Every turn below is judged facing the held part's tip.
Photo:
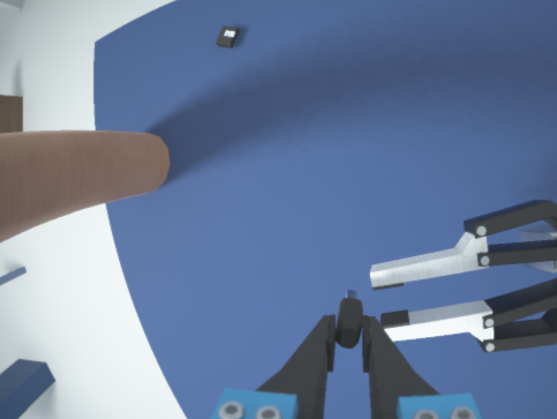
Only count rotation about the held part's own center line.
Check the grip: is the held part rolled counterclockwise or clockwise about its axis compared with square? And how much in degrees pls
counterclockwise, 9°
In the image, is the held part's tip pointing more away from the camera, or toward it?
away
